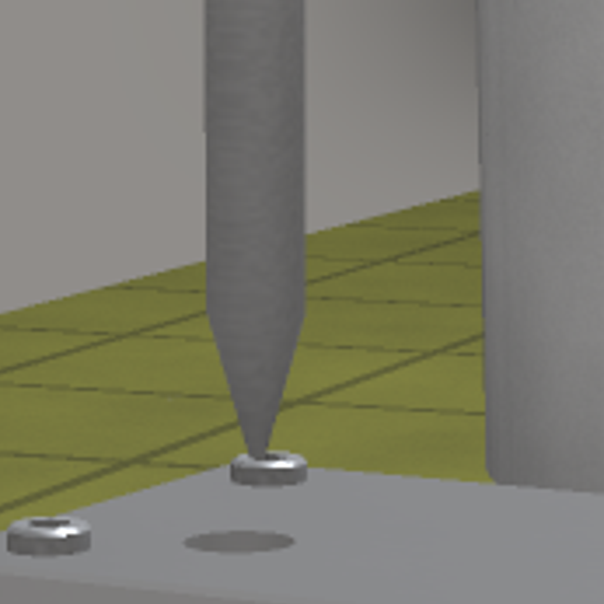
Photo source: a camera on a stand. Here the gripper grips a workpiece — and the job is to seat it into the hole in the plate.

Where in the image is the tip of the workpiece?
(257, 458)
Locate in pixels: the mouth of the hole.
(239, 541)
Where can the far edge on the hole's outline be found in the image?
(239, 531)
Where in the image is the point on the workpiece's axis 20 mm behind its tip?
(255, 110)
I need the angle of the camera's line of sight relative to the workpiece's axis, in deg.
80°
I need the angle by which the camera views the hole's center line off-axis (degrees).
79°
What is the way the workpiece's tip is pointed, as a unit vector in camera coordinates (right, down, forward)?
[-0.01, 0.99, 0.12]
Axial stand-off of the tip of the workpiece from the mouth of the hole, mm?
4.4 mm
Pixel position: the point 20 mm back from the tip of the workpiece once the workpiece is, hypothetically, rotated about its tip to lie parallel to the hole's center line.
(255, 110)
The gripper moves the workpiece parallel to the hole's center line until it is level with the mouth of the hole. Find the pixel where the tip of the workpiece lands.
(257, 534)
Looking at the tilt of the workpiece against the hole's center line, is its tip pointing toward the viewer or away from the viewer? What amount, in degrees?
0°
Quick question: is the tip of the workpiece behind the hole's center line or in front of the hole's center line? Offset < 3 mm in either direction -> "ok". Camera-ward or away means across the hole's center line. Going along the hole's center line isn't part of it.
ok
